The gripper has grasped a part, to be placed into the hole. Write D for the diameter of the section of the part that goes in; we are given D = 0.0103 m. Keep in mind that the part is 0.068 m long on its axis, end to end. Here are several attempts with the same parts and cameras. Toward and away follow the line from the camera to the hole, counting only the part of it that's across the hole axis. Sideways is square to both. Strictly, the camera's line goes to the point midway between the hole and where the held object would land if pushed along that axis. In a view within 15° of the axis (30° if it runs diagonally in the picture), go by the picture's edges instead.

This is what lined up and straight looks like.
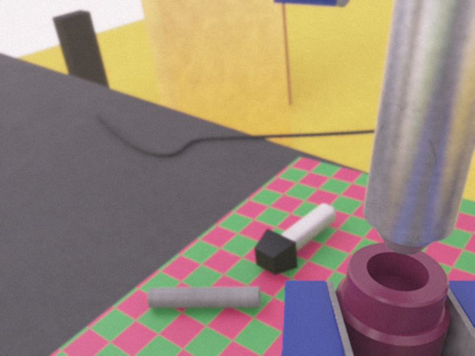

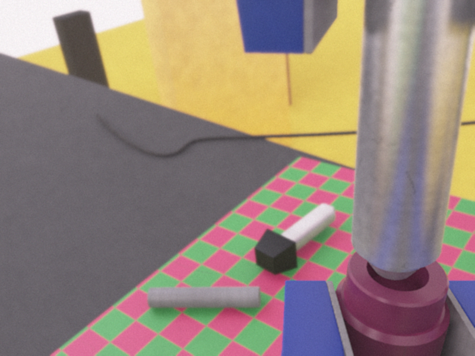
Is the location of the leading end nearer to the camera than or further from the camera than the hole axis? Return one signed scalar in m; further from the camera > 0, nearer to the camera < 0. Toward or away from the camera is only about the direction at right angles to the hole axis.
-0.001
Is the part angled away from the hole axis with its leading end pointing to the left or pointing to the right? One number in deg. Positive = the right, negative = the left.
+4
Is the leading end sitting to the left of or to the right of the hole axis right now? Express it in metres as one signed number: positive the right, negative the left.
-0.001
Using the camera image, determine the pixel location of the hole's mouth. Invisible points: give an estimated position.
[397, 270]
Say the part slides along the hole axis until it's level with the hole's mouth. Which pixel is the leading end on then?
[391, 274]
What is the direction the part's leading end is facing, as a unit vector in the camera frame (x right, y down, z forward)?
[0.06, 0.88, 0.47]

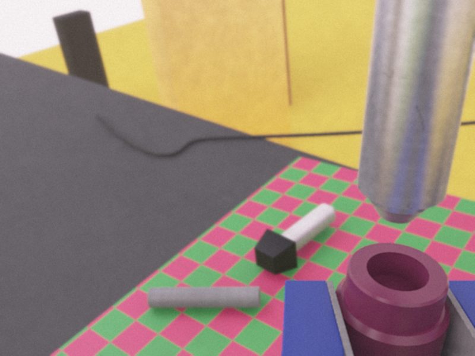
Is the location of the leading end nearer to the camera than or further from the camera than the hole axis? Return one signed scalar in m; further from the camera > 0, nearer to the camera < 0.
+0.004
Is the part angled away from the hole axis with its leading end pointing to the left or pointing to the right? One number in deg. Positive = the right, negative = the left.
+1
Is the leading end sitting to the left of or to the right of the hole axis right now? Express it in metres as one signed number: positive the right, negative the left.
-0.002
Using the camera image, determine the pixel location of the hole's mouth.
[397, 270]
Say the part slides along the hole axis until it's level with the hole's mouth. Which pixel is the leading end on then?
[388, 255]
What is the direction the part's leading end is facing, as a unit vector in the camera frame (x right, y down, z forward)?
[0.02, 0.87, 0.48]

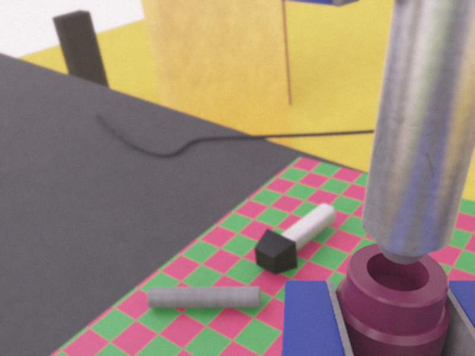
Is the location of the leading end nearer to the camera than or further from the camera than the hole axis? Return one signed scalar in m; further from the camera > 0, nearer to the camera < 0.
0.000
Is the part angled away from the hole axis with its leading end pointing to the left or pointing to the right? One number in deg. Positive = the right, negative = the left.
0
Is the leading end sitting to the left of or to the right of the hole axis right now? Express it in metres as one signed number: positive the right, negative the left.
0.000
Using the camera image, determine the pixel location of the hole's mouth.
[397, 270]
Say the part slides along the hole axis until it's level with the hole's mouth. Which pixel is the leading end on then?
[397, 270]
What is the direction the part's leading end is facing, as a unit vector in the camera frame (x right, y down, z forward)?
[0.00, 0.87, 0.49]

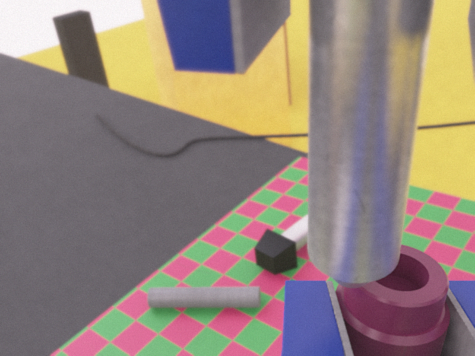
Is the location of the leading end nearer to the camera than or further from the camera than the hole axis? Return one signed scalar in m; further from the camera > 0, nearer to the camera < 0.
-0.006
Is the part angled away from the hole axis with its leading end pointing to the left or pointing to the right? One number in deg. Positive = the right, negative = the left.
+3
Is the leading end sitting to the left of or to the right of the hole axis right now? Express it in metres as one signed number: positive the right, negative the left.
-0.007
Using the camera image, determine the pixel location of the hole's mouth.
[397, 270]
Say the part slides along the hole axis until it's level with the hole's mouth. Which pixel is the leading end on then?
[349, 282]
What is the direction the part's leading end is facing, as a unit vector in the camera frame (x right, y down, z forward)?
[0.07, 0.83, 0.56]

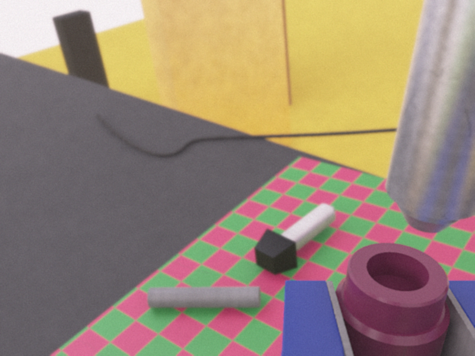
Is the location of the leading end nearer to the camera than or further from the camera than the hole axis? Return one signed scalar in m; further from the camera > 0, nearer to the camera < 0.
0.000
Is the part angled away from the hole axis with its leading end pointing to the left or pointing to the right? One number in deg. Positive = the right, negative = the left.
-2
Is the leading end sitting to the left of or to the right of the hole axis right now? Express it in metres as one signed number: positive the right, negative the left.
+0.003
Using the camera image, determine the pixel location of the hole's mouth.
[397, 270]
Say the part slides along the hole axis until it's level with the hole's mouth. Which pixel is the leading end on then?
[413, 275]
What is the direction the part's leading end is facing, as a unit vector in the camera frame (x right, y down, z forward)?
[-0.03, 0.86, 0.51]

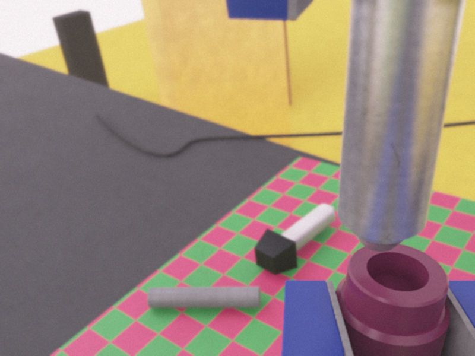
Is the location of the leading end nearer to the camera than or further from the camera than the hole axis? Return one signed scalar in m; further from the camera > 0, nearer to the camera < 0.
0.000
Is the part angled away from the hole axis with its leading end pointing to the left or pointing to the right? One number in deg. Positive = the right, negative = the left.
+2
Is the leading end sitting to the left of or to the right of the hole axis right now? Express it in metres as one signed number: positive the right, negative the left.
-0.004
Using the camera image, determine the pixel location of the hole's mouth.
[397, 270]
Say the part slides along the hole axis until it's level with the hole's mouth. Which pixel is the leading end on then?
[374, 263]
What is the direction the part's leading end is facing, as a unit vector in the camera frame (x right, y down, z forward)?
[0.05, 0.86, 0.51]

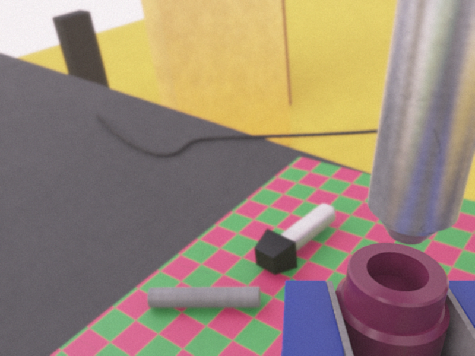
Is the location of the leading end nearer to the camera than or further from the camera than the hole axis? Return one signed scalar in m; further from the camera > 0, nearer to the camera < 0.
+0.002
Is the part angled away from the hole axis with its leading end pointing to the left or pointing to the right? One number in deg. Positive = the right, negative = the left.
0
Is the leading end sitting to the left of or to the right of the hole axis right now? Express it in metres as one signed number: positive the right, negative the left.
0.000
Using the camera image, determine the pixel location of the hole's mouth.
[397, 270]
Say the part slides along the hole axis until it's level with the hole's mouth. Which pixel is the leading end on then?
[400, 265]
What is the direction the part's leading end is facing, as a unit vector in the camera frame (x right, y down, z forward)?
[0.00, 0.87, 0.49]
